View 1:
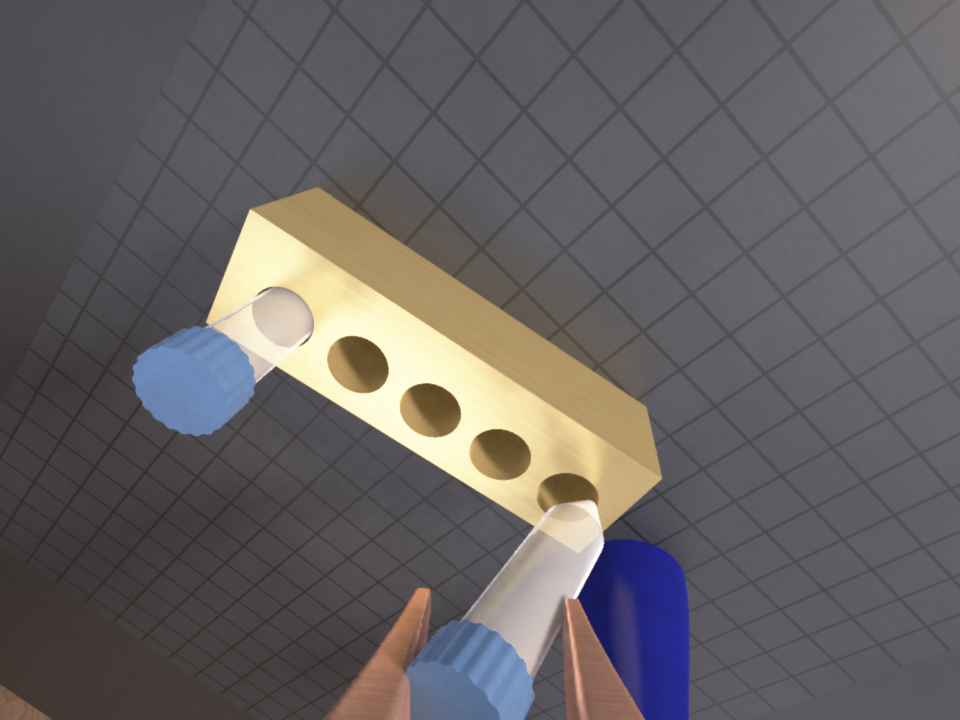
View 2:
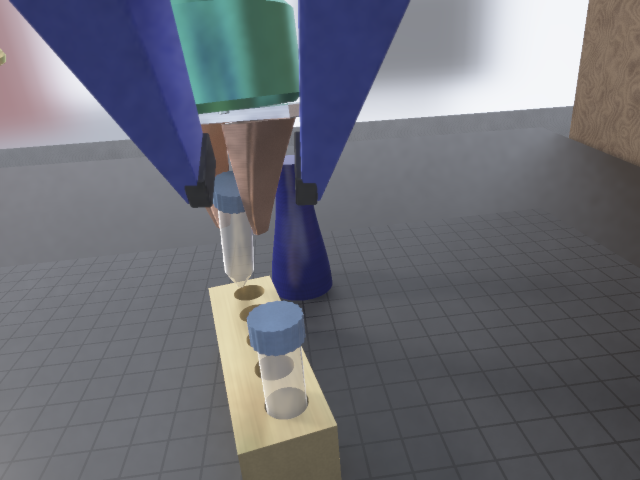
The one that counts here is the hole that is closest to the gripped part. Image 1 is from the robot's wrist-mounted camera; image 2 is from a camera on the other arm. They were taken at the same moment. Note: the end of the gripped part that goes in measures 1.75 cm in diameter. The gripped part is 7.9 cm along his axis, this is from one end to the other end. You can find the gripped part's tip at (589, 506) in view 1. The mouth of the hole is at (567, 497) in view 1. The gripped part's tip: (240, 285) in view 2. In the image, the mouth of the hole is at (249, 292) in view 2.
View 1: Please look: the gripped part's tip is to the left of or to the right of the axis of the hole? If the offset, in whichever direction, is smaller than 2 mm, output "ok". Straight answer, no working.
Right
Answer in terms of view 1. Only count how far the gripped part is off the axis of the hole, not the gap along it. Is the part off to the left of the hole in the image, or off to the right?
It's off to the right.
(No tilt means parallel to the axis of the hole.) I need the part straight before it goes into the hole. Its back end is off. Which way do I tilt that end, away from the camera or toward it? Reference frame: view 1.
Away from the camera.
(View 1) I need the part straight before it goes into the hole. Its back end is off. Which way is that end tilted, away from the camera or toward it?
Toward the camera.
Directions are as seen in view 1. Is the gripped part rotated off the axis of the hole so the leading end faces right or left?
Right
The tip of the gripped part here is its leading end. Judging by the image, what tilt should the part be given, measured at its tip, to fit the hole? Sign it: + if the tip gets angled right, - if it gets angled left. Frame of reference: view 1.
-18°
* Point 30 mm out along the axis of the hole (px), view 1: (564, 575)
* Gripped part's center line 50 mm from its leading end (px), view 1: (520, 611)
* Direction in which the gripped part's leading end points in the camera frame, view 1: [0.48, -0.22, 0.85]
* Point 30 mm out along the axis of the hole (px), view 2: (242, 248)
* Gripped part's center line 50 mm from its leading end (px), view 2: (236, 225)
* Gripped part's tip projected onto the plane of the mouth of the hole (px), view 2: (241, 289)
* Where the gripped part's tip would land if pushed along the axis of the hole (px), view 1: (589, 498)
